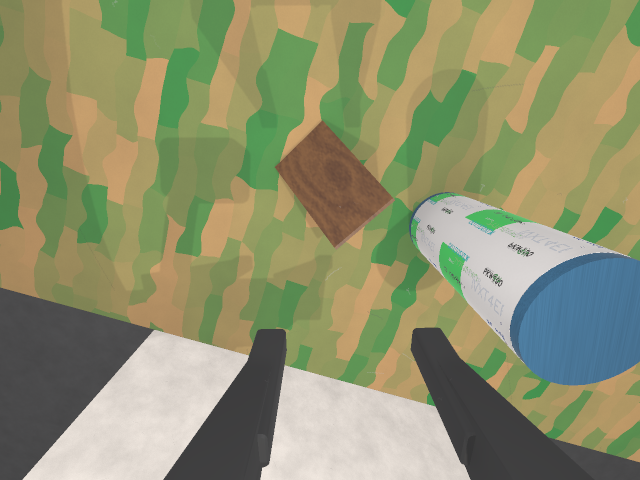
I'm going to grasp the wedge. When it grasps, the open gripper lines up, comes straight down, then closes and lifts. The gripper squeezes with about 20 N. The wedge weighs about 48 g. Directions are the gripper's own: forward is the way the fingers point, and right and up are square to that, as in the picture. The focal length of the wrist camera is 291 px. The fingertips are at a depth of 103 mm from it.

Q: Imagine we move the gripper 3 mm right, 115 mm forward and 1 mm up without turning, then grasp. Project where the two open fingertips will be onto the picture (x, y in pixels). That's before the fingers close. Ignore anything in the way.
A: (307, 236) and (367, 236)

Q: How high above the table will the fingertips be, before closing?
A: 21 mm

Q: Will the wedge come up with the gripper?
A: No
